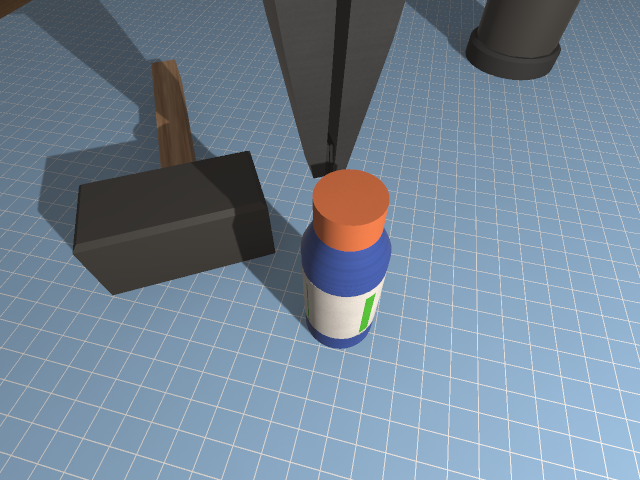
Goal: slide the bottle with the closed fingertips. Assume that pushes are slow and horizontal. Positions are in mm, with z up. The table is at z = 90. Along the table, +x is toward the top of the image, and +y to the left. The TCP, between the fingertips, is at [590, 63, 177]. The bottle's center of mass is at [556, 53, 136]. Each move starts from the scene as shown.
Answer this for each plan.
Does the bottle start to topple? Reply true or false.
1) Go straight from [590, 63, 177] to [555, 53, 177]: true
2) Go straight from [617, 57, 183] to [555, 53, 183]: true
